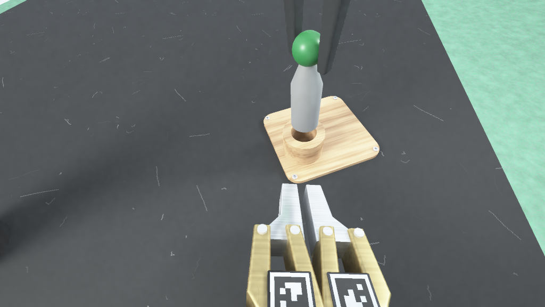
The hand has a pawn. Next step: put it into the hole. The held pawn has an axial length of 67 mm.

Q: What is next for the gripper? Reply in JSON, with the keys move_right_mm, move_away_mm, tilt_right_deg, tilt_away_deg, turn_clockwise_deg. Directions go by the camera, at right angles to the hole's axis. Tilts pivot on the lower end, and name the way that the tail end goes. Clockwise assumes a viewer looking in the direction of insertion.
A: {"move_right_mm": -0.1, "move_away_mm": 0.0, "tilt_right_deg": 1, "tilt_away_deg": -1, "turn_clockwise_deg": 0}
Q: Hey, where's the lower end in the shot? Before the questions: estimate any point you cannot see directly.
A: (304, 122)
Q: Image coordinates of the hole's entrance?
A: (303, 131)
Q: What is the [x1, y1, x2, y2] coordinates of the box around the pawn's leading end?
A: [291, 114, 317, 132]
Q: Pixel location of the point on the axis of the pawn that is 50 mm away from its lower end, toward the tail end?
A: (307, 62)
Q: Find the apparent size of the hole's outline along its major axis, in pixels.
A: 26 px
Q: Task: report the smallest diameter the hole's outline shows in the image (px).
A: 19 px
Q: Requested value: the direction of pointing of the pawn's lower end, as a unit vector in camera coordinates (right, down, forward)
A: [0.08, 0.59, 0.81]
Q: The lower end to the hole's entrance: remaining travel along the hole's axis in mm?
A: 10.6 mm
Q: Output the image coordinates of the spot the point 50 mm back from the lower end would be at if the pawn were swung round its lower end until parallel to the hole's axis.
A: (308, 63)
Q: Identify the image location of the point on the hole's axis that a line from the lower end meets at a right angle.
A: (304, 122)
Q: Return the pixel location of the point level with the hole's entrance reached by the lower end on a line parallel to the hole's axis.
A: (303, 131)
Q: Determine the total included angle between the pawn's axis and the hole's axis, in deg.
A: 1°
